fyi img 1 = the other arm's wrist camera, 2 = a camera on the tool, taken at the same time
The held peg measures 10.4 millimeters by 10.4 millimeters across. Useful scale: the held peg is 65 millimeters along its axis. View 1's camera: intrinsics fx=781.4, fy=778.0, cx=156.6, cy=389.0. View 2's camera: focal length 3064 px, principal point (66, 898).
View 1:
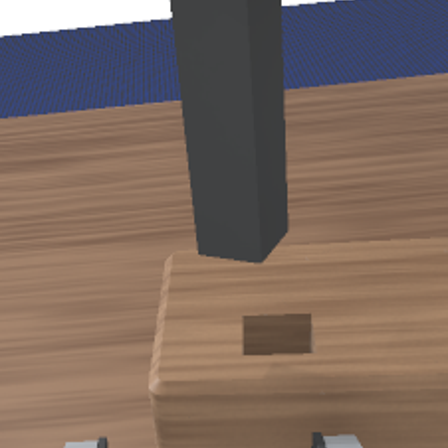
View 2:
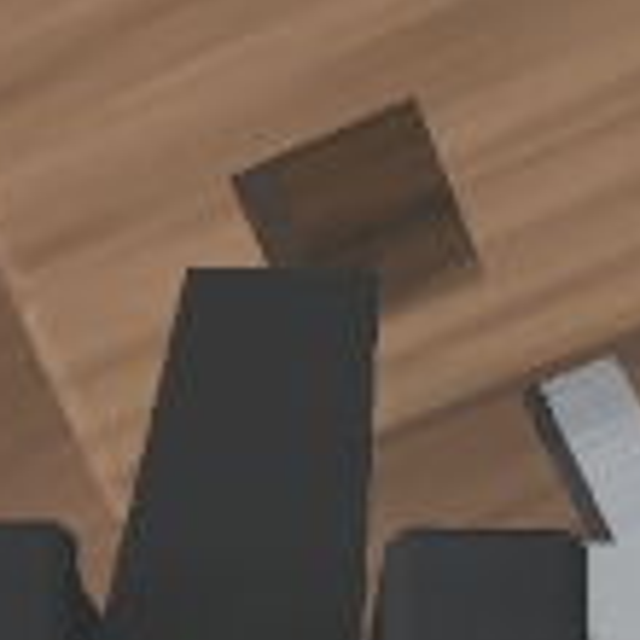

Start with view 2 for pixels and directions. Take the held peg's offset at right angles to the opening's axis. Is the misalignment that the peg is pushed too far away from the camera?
Yes
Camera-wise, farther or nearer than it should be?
Farther
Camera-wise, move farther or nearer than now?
Nearer
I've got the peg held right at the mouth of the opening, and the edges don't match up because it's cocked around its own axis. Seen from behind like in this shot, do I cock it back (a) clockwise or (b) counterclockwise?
b
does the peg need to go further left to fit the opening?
no
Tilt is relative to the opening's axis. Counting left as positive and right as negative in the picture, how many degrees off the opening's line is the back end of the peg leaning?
2°
